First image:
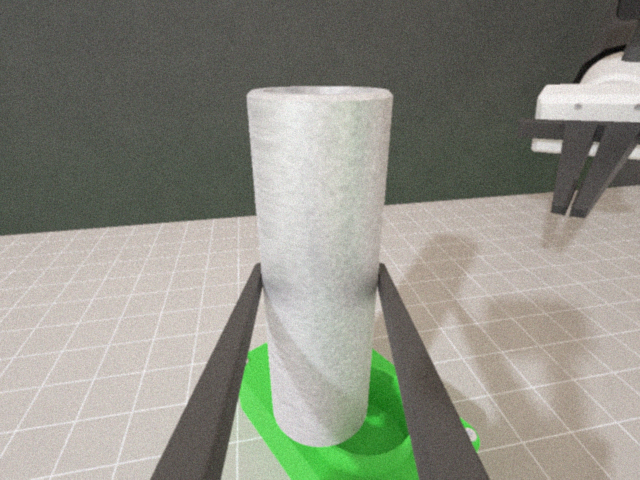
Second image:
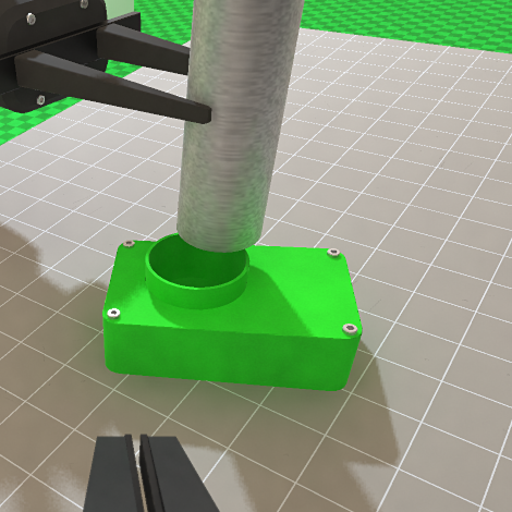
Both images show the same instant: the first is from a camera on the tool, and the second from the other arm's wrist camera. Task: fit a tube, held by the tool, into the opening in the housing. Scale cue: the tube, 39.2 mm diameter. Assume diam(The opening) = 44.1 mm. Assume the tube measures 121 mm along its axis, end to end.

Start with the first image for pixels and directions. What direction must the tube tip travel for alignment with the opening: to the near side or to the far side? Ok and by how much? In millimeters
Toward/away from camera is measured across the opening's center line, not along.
far side, 5.1 mm
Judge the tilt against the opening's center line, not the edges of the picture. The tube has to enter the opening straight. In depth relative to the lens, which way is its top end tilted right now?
Away from the lens
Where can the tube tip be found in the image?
(320, 402)
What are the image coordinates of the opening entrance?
(362, 405)
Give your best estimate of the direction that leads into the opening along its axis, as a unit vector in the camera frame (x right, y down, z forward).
[0.00, 0.88, 0.47]
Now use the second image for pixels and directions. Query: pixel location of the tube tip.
(218, 228)
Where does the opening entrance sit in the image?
(196, 258)
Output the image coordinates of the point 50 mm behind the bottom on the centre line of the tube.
(231, 126)
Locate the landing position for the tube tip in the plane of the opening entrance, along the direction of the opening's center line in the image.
(217, 239)
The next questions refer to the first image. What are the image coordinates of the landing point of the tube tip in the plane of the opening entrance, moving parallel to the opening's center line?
(320, 412)
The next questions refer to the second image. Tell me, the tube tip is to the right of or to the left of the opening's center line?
right
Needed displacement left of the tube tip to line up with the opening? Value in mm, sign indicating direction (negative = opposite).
8.7
